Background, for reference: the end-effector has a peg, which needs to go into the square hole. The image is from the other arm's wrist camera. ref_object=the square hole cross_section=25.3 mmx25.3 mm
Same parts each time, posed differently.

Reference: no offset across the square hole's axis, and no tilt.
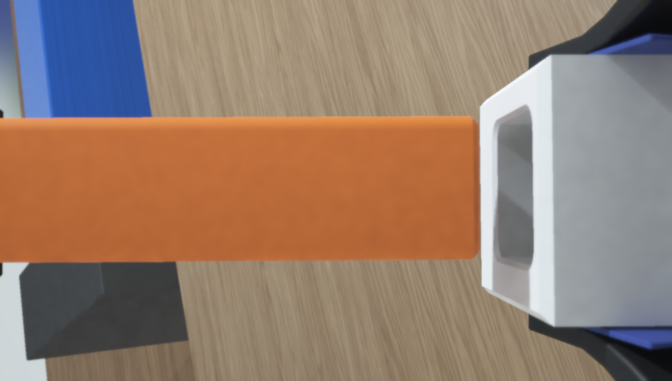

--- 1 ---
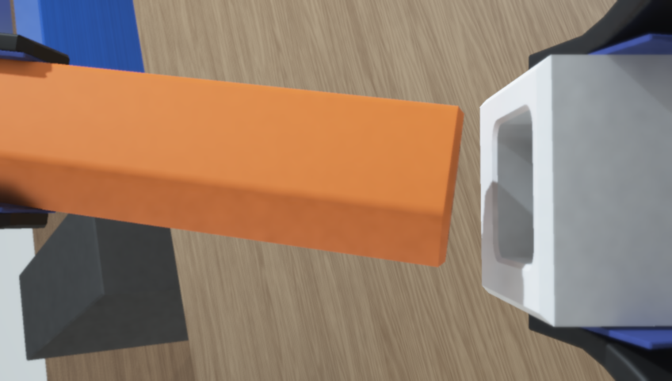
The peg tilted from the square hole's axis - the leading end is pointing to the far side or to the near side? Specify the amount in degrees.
11° to the near side
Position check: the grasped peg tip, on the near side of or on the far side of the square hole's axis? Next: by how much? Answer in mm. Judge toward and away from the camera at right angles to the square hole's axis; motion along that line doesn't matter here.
5.1 mm to the far side
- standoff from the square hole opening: 8.9 mm

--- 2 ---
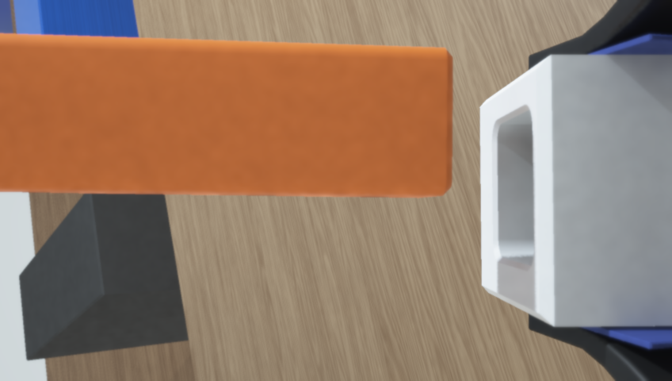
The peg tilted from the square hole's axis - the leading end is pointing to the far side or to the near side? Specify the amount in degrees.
4° to the far side
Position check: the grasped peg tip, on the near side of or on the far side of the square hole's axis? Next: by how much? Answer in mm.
2.7 mm to the near side
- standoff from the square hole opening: 13.3 mm

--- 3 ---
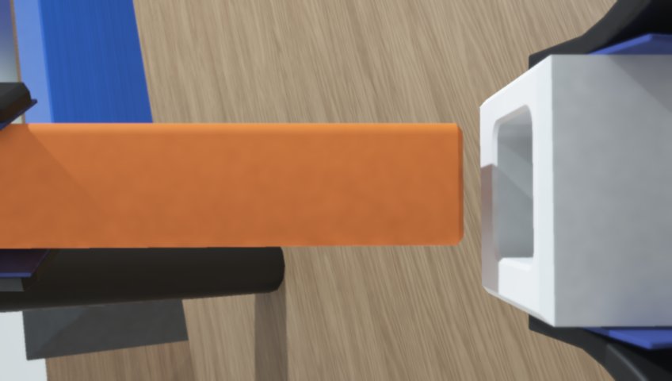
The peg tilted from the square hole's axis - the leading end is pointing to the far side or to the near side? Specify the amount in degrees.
2° to the far side
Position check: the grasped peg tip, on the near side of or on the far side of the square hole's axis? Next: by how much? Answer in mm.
19.6 mm to the far side
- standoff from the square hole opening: 6.8 mm

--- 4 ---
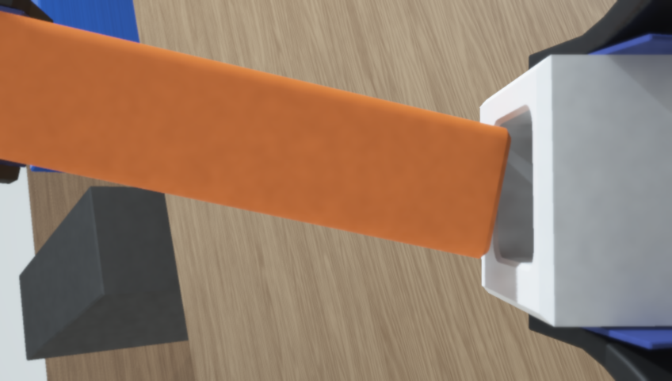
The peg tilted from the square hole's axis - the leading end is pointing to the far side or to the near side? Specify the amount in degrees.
6° to the far side
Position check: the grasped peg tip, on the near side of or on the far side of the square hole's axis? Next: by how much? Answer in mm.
8.5 mm to the far side
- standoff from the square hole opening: 3.3 mm

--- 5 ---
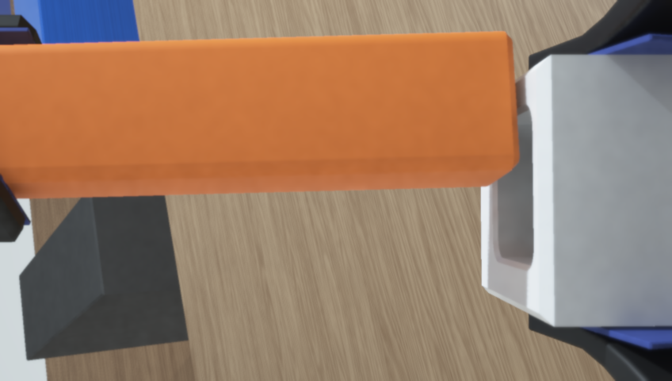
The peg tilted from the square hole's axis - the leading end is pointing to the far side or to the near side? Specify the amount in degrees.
1° to the near side
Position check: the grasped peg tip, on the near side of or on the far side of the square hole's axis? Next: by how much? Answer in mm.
1.8 mm to the far side
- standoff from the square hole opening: 1.3 mm

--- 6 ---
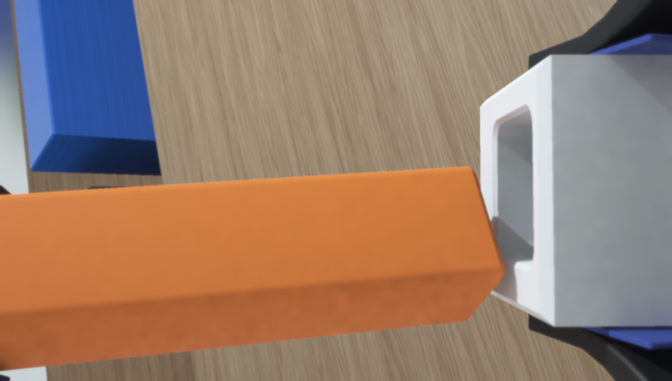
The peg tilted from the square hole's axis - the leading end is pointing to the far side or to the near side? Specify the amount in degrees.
11° to the far side
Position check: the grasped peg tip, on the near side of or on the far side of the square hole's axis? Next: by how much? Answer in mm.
11.3 mm to the far side
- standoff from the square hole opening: 4.5 mm

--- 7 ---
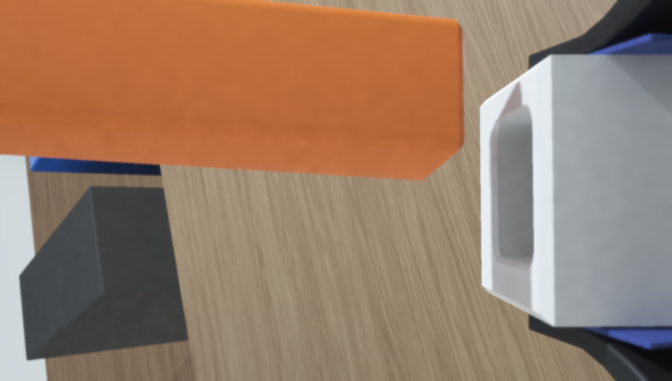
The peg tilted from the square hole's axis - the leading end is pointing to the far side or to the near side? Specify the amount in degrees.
8° to the far side
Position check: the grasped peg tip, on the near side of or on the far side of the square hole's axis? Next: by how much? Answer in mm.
2.6 mm to the far side
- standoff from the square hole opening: 11.4 mm
